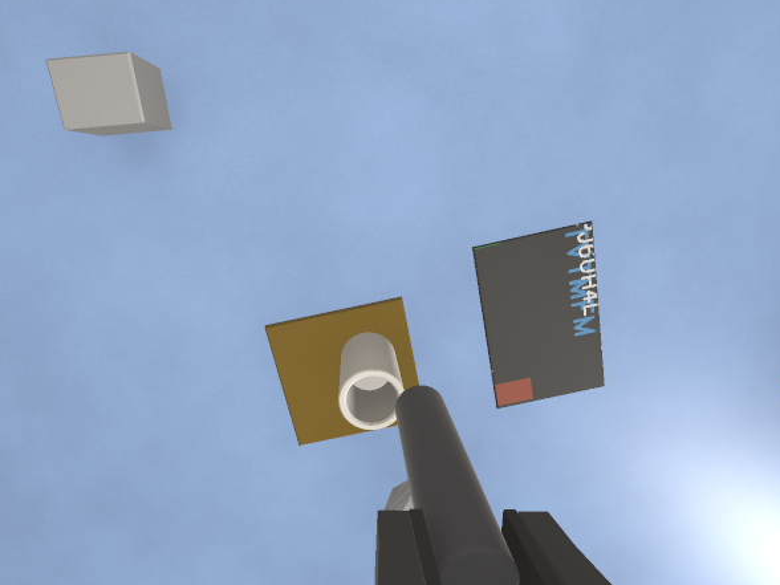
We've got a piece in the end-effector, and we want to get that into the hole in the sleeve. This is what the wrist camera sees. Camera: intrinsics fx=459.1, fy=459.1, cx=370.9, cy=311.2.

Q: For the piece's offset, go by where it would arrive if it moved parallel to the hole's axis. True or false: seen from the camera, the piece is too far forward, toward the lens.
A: False
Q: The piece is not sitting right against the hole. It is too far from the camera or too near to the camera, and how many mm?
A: Too far from the camera, by 5 mm.
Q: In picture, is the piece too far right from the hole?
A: Yes
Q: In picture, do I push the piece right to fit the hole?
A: No
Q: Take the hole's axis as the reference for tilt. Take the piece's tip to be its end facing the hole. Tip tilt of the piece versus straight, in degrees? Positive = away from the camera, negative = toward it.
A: +2°
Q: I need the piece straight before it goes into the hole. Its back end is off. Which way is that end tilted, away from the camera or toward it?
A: Toward the camera.
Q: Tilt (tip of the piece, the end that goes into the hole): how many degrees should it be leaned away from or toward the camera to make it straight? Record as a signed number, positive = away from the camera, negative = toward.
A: -2°
